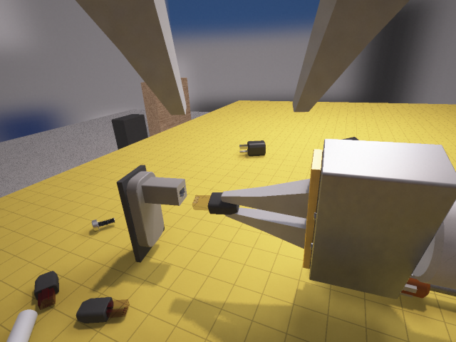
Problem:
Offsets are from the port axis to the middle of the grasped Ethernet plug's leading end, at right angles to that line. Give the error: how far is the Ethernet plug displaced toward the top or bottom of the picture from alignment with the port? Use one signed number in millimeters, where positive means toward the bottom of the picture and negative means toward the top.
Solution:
+9 mm
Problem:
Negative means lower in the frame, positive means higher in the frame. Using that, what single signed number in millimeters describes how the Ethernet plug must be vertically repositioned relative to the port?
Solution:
+9 mm
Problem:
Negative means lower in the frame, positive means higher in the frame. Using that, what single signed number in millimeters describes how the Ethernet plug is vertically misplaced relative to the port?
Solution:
-9 mm
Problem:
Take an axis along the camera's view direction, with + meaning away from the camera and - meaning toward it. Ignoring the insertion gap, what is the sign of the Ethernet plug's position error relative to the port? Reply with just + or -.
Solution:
-
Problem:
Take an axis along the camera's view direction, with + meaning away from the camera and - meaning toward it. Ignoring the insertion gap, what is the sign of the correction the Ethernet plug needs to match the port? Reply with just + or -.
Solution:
+
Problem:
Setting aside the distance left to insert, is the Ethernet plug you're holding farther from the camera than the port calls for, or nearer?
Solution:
Nearer
